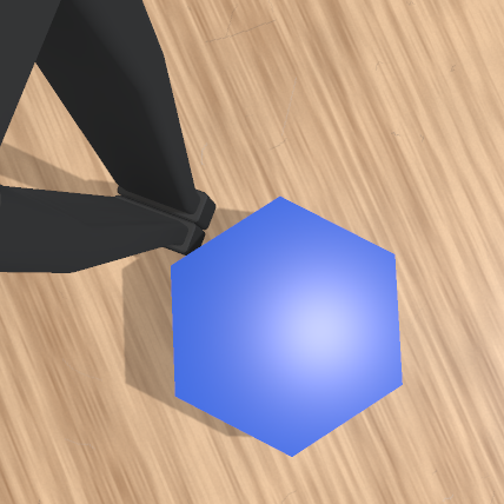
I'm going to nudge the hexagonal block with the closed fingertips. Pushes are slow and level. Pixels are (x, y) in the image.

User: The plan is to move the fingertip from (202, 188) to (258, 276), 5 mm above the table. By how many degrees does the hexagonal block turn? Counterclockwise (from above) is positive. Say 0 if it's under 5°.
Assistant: 0
